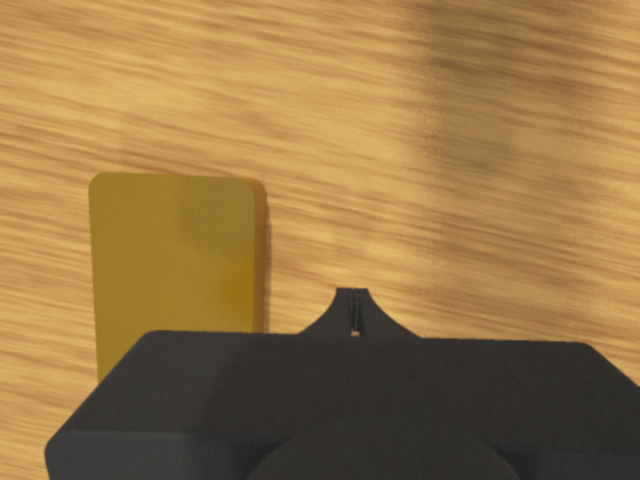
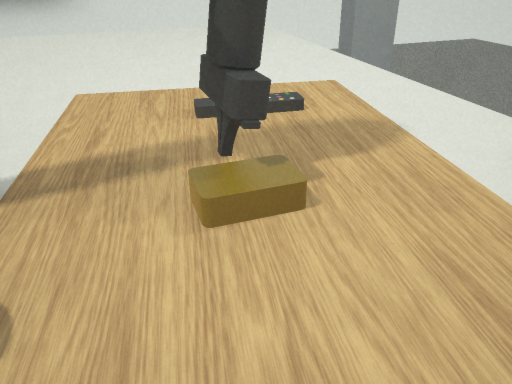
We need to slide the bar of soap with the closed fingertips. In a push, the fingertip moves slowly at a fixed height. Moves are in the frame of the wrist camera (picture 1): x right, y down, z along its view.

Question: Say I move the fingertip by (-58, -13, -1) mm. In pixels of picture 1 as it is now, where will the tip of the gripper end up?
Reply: (201, 268)

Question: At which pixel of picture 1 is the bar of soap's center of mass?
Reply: (186, 290)

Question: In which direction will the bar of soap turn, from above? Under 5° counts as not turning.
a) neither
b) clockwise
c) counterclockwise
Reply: c

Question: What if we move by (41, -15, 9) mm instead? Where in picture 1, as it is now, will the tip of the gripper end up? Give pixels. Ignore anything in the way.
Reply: (449, 260)

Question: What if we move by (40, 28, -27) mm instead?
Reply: (485, 403)
